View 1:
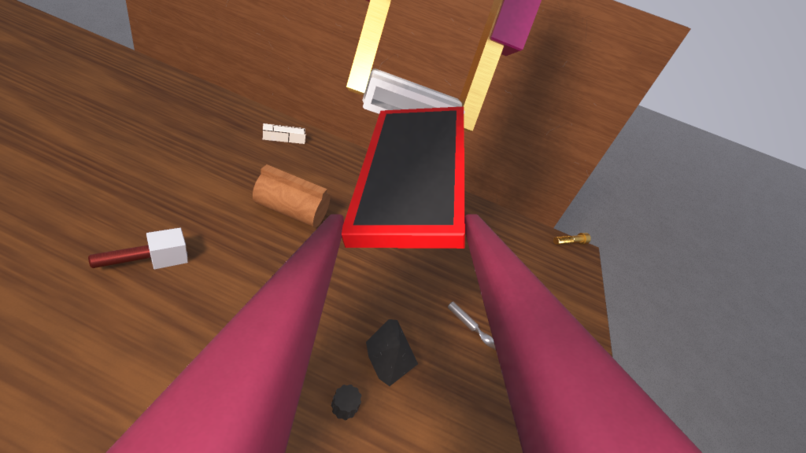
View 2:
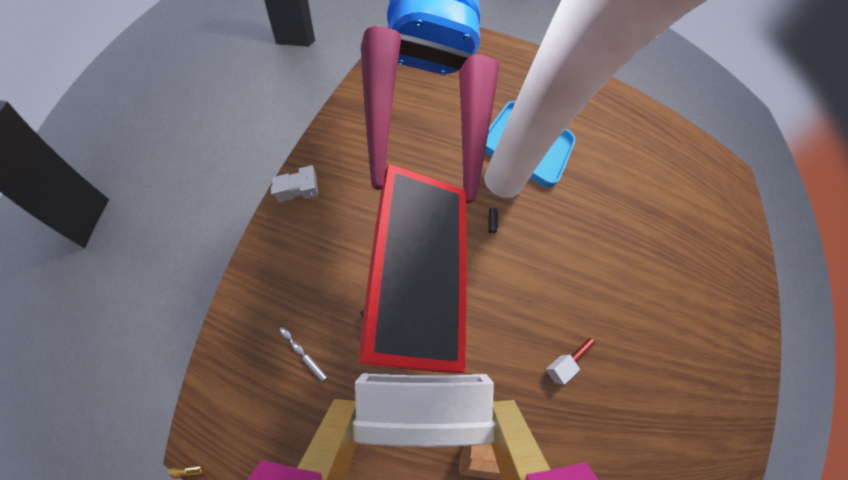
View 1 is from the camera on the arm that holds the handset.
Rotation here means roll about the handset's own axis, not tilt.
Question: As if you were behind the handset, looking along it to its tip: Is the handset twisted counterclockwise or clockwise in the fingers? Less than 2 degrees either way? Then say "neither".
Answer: Counterclockwise

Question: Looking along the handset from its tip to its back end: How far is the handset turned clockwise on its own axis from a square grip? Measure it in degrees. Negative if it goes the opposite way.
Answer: +6
